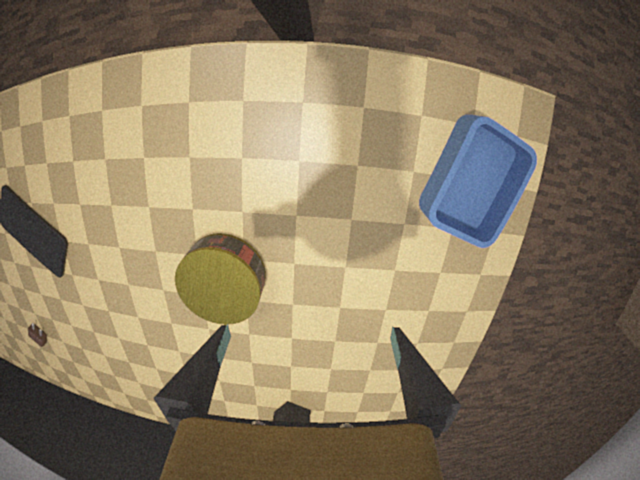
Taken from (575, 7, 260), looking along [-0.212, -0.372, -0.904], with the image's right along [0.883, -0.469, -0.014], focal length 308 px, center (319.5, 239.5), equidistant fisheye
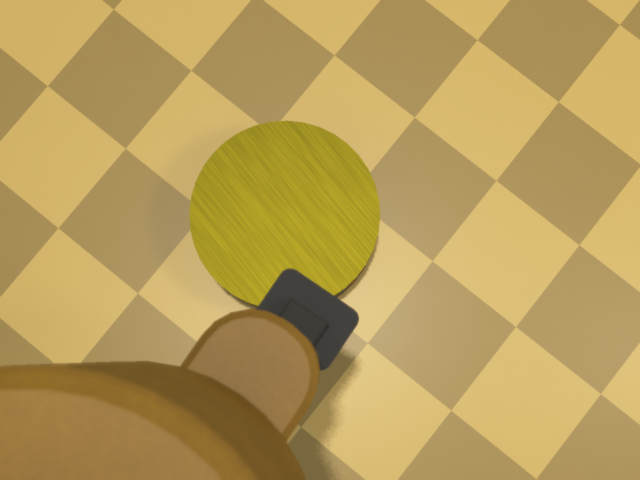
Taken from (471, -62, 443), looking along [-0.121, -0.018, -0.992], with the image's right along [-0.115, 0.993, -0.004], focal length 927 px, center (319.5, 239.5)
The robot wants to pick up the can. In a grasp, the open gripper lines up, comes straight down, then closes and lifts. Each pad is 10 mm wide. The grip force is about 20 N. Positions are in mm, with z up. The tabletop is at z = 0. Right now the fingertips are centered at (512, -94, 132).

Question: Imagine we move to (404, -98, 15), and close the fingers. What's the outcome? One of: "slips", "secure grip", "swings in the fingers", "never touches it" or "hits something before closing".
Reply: secure grip

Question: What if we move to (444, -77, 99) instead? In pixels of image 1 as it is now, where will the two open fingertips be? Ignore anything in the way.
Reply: (161, 310) and (280, 317)

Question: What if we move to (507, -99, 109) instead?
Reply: (237, 315) and (380, 316)

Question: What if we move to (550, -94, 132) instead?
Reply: (284, 309) and (451, 305)

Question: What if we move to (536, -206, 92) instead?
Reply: (346, 376) and (449, 369)

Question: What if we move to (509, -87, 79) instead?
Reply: (240, 275) and (370, 276)

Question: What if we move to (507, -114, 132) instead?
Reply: (243, 355) and (394, 356)

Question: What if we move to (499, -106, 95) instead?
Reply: (238, 313) and (369, 315)

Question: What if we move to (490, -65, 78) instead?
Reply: (202, 261) and (331, 262)
